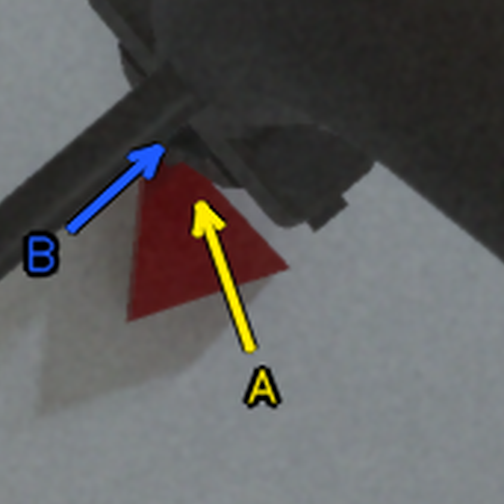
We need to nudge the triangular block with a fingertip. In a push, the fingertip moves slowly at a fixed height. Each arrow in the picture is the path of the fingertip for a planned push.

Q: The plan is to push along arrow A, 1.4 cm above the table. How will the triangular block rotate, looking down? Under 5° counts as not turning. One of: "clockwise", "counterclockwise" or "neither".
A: counterclockwise
